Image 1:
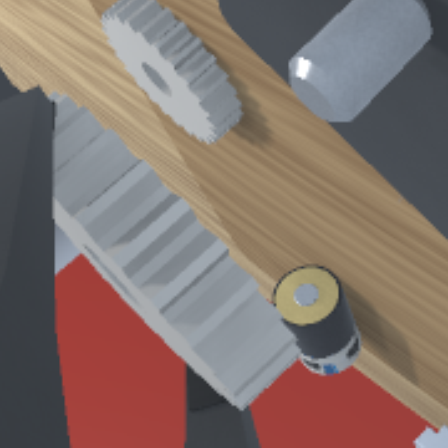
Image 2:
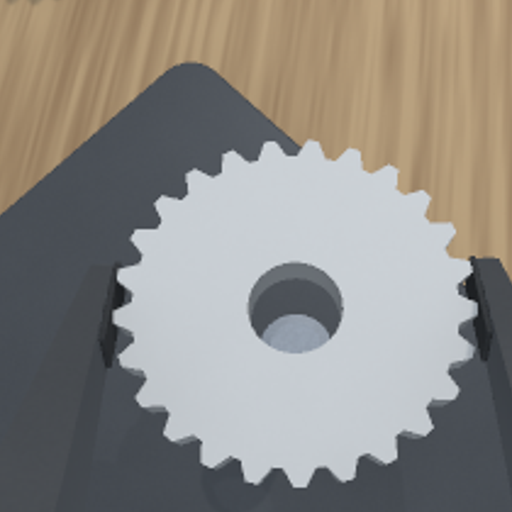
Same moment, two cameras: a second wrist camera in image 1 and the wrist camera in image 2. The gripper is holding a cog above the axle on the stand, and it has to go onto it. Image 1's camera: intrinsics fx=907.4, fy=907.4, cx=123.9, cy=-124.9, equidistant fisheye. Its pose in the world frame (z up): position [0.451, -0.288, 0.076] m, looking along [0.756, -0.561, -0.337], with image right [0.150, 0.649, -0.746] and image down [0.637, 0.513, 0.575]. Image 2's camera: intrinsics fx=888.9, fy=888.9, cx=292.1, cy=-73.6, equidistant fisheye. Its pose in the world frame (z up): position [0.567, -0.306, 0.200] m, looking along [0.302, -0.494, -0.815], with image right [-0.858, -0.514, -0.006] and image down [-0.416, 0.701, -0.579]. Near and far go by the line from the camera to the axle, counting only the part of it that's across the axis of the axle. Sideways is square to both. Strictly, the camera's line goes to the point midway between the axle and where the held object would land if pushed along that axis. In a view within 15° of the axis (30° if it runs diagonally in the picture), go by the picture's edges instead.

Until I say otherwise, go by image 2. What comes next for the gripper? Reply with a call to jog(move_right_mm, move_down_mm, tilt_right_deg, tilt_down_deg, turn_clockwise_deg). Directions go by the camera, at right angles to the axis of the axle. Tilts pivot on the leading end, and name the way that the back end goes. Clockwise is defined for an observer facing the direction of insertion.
jog(-0.1, 0.0, 0, 0, 0)
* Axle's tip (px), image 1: [312, 98]
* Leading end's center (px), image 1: [171, 229]
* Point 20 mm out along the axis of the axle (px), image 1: [219, 185]
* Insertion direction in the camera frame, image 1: [0.75, -0.57, 0.34]
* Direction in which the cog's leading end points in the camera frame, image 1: [0.75, -0.57, 0.34]
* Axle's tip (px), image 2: [295, 346]
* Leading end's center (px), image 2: [295, 320]
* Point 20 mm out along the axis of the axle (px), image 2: [295, 330]
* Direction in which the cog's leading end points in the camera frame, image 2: [0.00, 0.58, 0.82]
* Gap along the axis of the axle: 30 mm
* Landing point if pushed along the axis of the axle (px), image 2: [296, 346]
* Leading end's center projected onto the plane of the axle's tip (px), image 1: [311, 98]
